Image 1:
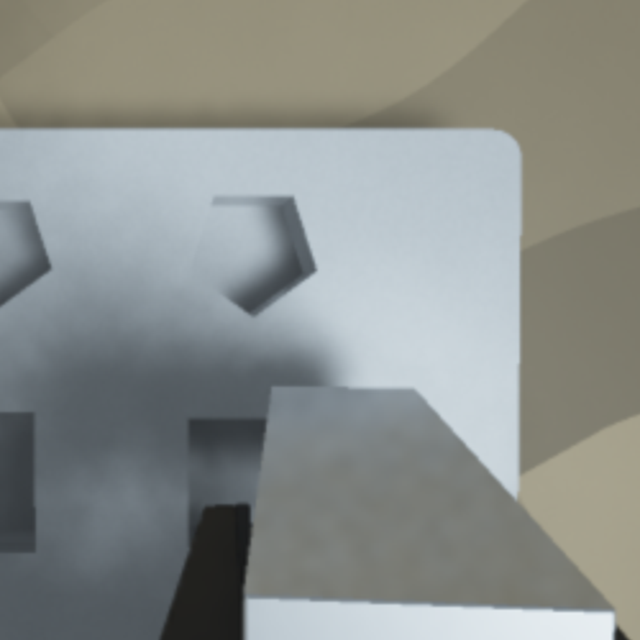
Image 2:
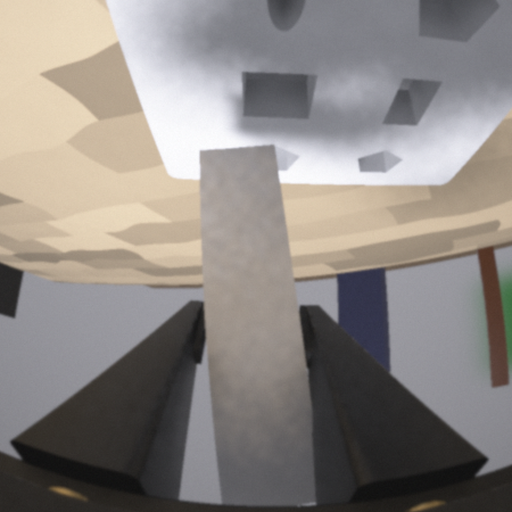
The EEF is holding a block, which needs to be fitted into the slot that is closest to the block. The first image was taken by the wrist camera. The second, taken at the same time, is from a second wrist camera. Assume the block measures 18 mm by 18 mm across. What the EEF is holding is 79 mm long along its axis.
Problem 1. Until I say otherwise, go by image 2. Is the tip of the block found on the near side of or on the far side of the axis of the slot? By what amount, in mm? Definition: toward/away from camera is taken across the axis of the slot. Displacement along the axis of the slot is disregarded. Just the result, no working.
far side, 6.7 mm
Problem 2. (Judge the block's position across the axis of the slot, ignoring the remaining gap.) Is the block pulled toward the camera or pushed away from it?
pushed
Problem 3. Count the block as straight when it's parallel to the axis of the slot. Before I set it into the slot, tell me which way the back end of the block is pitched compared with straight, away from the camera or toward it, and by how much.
Toward the camera by 3°
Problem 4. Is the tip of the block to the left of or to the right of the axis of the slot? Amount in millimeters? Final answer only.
left, 9.6 mm
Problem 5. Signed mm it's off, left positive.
9.6 mm
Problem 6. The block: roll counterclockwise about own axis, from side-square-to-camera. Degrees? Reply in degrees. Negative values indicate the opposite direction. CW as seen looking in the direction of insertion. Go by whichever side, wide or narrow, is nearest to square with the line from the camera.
-1
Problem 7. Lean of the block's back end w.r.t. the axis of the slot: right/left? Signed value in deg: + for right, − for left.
+7
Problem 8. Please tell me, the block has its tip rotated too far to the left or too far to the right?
Too far to the left.
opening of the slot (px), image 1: [253, 482]
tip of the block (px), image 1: [341, 456]
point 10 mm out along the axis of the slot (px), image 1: [260, 496]
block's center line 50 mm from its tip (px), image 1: [374, 586]
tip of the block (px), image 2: [238, 166]
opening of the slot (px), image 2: [277, 97]
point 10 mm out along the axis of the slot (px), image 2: [277, 127]
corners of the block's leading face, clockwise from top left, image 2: [199, 149], [274, 144], [271, 181], [206, 185]
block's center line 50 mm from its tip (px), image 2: [257, 370]
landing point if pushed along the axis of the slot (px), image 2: [242, 110]
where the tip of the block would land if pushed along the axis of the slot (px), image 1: [319, 437]
